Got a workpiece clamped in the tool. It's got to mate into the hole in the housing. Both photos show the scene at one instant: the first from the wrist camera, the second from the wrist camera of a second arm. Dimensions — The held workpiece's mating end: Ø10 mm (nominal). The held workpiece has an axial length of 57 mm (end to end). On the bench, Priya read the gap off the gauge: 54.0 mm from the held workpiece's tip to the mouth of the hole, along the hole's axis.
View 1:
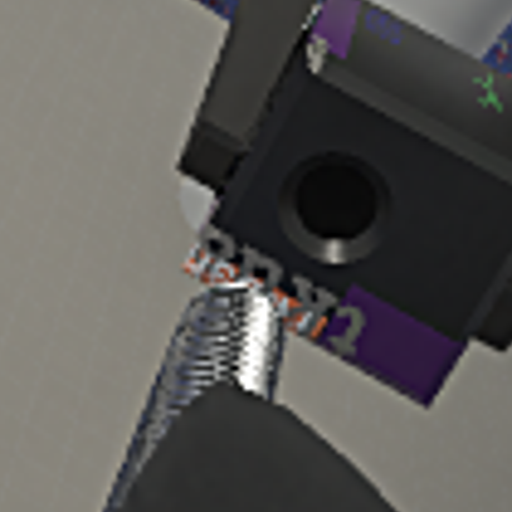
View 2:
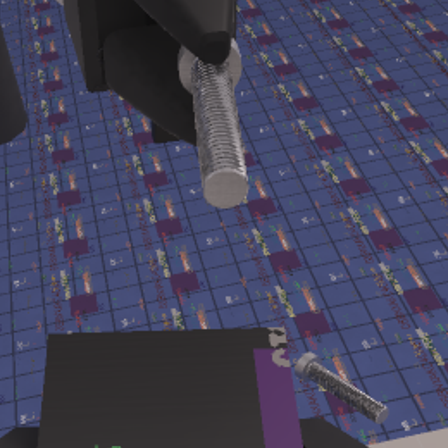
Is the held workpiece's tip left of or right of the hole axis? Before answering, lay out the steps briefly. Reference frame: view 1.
Tip at [233, 330], hole at [334, 207]
Gap along the axis ≈ 54.0 mm
Pushed straight in, it lands at [289, 161]
Its miss has a component of 56.0 px left
Scale that way ≈ 8.0 px/mm
Offset = 56.0 / 8.0 = 7.0 mm
Answer: left

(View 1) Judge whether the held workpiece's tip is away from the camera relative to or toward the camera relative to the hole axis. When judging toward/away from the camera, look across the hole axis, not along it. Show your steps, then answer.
View 1: tip at [233, 330], hole at [334, 207]
View 2: tip at [225, 190], hole at [199, 389]
Let g be the gap along the axis, d the offset away from view 1's camera, and s the offset to the right in view 1
s ≈ -7.0 mm
In view 1 it looks 13.0 mm out along the axis: 0.32 g + 0.95 d + 0.05 s = 13.0
In view 2 it looks 41.0 mm out along the axis: 0.73 g - 0.65 d + 0.2 s = 41.0
Solving: g = 54.3 mm, d = -4.2 mm
Answer: toward
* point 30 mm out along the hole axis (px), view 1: [316, 296]
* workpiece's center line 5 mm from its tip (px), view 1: [226, 353]
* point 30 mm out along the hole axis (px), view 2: [192, 275]
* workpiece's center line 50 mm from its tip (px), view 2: [210, 71]
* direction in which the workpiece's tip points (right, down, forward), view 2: [0.04, 0.76, -0.65]
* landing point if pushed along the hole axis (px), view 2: [246, 378]

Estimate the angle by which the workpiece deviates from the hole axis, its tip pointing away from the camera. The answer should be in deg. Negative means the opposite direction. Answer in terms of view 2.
0
